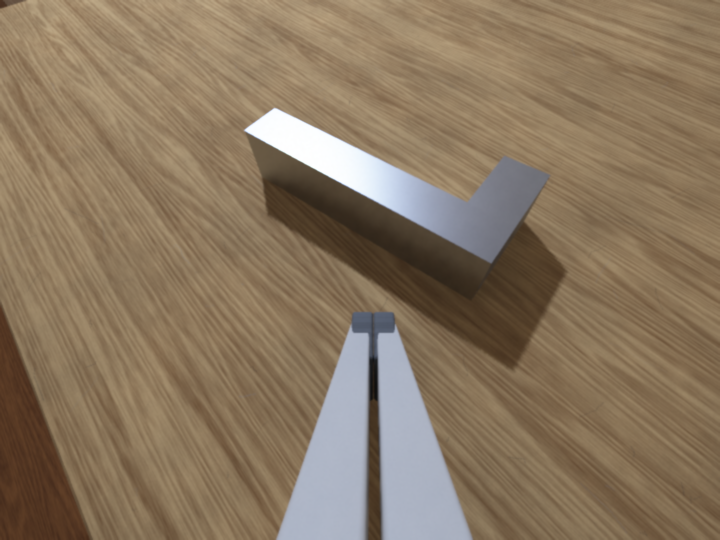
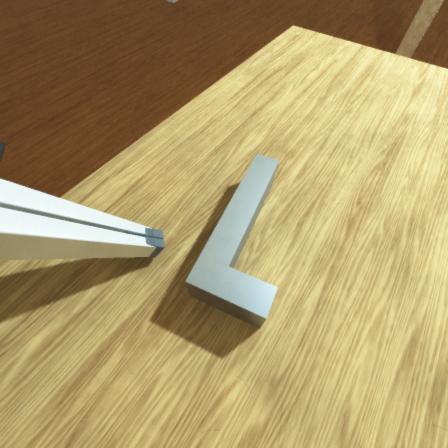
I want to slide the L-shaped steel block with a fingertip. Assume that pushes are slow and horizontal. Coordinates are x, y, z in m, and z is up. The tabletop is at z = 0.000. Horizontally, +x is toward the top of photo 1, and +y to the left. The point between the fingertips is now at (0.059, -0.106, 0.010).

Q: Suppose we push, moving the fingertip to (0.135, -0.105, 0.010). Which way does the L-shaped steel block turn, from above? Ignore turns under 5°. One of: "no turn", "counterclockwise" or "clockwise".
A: clockwise

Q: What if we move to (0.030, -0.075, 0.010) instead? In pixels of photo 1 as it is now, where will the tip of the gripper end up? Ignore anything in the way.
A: (296, 400)

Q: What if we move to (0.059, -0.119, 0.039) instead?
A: (409, 302)

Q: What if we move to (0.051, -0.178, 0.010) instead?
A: (543, 346)
